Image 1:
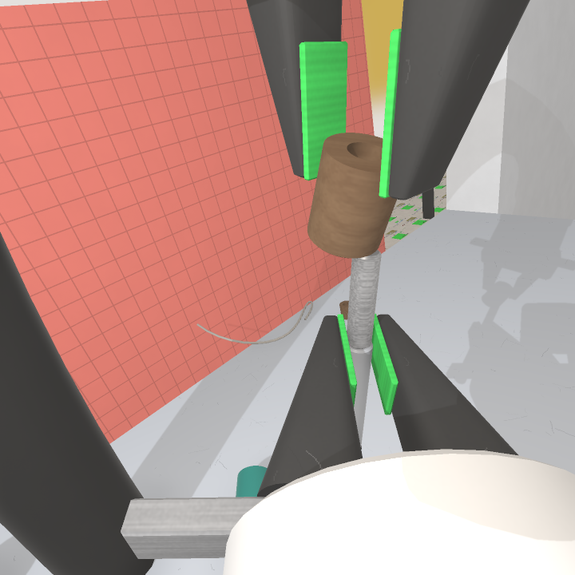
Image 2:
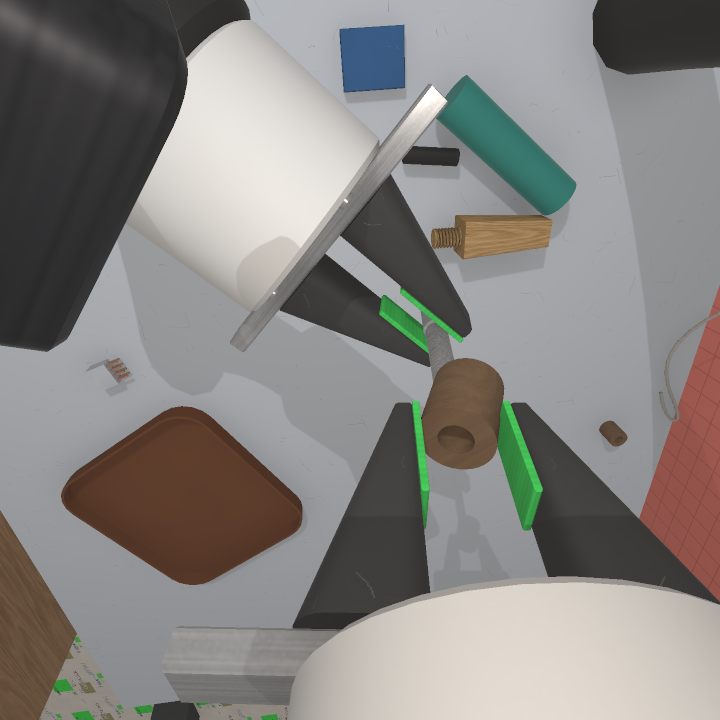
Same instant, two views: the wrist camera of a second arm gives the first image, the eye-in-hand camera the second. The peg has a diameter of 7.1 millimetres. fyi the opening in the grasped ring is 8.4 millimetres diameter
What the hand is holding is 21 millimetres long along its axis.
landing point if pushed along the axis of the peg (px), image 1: (342, 249)
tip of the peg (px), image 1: (366, 251)
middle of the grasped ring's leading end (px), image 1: (343, 235)
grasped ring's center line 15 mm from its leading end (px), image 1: (359, 179)
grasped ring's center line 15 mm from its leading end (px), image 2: (460, 422)
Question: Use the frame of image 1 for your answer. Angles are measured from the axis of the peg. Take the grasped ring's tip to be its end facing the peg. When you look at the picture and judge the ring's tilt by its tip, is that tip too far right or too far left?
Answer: The tip is too far left.
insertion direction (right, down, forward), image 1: [0.02, 0.87, 0.49]
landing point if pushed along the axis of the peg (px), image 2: (466, 377)
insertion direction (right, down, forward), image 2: [0.03, -0.60, 0.80]
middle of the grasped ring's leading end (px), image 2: (468, 386)
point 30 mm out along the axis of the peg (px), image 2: (463, 474)
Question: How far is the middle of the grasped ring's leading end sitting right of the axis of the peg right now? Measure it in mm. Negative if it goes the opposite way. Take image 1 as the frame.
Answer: -6.0
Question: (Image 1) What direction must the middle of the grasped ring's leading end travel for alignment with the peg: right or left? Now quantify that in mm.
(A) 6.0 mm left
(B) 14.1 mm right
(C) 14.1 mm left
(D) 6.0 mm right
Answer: D
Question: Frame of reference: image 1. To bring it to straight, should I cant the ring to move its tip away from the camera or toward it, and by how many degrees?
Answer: Tip toward the camera, 14.0°
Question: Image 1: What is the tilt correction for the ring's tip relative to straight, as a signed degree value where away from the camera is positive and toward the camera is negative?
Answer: -14.0°
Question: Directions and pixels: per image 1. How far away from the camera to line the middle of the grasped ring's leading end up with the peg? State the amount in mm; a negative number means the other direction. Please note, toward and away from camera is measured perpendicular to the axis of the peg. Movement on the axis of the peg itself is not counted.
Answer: -0.2
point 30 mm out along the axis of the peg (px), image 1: (379, 117)
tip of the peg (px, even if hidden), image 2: (447, 387)
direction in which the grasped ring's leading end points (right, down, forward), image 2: [0.32, -0.52, 0.79]
